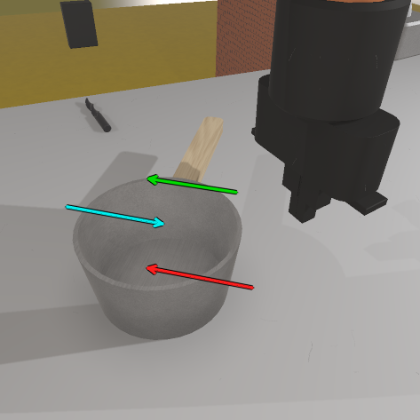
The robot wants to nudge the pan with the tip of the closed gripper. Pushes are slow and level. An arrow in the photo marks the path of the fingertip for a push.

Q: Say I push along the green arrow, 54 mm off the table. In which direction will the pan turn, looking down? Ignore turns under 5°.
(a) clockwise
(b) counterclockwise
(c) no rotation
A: b
